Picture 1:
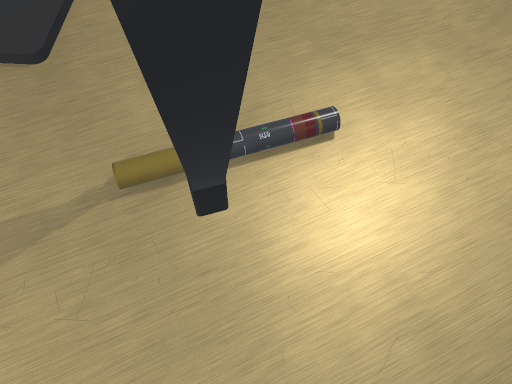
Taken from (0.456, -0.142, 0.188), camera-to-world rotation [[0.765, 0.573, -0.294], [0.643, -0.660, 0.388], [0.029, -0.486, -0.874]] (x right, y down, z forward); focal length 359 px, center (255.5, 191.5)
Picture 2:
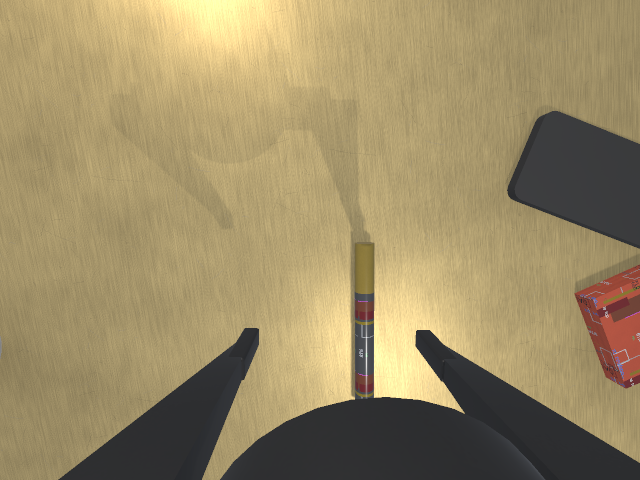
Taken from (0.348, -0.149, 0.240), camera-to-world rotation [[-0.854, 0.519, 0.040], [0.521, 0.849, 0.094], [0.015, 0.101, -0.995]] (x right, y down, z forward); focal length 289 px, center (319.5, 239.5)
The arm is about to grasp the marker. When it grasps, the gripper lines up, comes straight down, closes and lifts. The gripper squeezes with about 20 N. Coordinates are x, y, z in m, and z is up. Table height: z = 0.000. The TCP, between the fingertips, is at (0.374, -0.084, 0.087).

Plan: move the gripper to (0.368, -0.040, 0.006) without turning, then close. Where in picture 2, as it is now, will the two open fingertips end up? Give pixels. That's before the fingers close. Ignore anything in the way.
(312, 334) and (413, 335)

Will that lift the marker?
Yes.

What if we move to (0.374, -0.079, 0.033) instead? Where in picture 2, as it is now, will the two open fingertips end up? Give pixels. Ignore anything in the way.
(277, 310) and (393, 311)

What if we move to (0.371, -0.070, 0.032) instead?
(287, 317) and (402, 318)
